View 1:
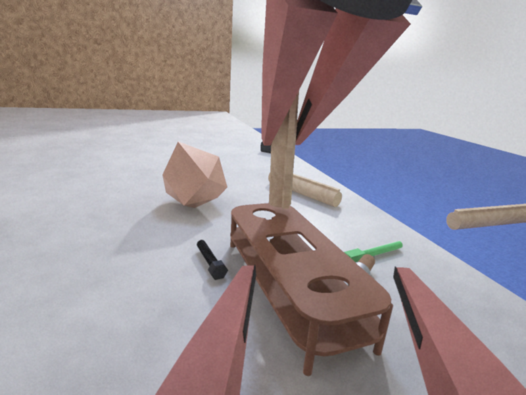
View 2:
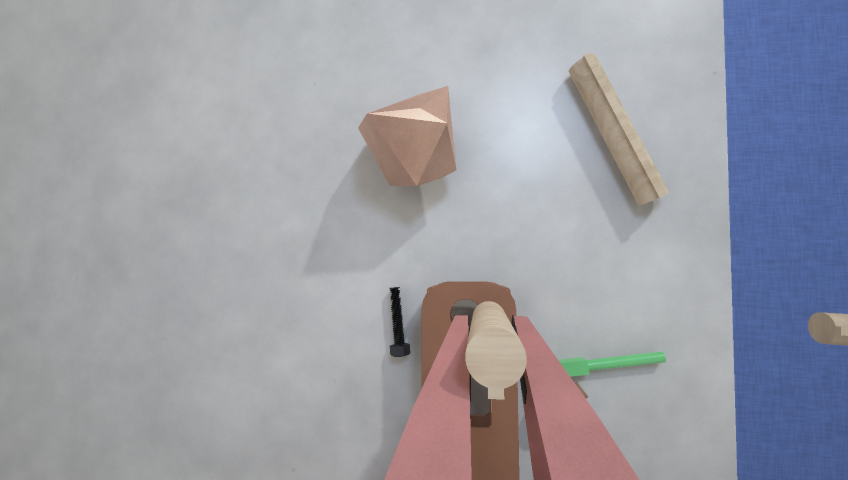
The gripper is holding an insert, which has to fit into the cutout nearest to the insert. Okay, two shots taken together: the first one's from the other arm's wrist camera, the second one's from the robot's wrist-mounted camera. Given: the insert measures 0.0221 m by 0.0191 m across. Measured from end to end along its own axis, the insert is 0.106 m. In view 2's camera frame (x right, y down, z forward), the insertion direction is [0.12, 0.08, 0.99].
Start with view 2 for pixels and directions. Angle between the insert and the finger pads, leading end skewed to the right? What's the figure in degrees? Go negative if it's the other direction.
2

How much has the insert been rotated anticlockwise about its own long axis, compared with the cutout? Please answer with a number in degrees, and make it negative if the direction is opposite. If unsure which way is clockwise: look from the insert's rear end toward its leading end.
0

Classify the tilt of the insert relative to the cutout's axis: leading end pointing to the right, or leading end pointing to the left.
Right

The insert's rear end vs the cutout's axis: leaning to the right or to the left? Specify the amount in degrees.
2° left

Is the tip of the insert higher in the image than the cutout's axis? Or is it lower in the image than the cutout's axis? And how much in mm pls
0.1 mm lower

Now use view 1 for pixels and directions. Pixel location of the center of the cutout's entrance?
[264, 212]

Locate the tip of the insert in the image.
[279, 202]

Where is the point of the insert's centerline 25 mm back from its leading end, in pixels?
[281, 174]

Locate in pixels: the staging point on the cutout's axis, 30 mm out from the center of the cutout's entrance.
[266, 178]

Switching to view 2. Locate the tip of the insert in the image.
[489, 317]

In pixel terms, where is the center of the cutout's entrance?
[465, 315]

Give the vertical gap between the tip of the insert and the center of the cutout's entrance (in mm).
7.8

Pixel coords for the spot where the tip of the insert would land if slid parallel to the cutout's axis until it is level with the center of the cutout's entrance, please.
[488, 316]

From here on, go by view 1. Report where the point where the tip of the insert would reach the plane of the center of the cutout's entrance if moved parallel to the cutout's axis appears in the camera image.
[279, 211]
